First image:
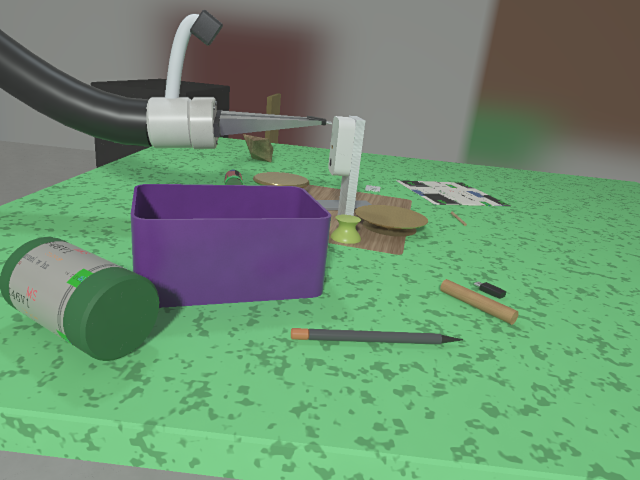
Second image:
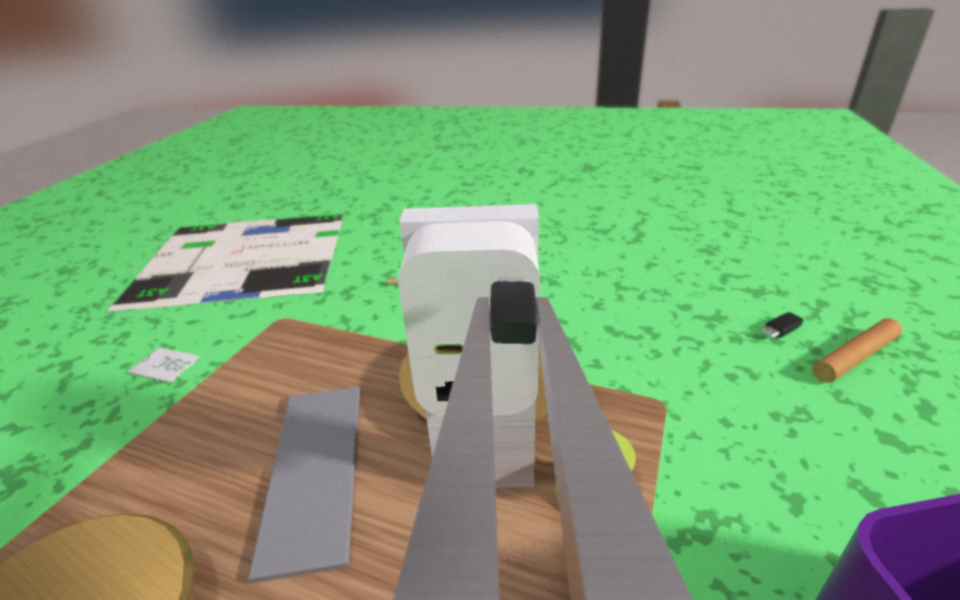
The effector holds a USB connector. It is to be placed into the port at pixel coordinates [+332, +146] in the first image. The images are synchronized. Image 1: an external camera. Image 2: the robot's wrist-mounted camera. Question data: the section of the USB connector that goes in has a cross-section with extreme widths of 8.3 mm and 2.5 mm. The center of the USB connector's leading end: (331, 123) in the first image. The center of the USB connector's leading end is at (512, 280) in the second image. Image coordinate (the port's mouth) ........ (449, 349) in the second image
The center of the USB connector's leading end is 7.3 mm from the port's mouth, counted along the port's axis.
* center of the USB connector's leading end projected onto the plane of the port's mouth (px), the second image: (511, 267)

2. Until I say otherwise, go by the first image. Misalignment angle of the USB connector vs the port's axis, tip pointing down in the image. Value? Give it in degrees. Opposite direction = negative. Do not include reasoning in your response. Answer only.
5.5

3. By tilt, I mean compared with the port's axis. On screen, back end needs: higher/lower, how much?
Lower, 5.5°
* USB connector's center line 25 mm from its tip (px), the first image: (310, 119)
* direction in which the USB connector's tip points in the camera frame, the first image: [0.98, 0.14, 0.17]
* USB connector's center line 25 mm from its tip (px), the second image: (513, 325)

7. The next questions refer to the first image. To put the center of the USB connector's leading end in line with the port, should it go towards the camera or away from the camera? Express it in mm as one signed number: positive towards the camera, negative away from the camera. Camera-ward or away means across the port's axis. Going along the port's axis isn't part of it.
-24.2
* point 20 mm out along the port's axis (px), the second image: (445, 391)

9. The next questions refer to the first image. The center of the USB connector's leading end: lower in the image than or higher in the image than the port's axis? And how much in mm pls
higher, 26.8 mm

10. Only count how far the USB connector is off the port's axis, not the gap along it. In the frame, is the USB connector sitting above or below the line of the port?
Above
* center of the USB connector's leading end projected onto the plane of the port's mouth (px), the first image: (337, 123)

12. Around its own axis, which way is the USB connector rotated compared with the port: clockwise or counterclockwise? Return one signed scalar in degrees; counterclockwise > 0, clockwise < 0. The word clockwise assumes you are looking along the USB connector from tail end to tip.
-2.6

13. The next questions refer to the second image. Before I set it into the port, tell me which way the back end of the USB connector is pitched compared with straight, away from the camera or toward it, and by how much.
Toward the camera by 5.3°

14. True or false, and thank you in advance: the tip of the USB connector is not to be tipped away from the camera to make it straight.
True

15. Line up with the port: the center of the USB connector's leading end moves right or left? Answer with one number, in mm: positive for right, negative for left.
-18.3

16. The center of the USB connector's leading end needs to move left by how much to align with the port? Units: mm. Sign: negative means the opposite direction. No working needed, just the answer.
18.3
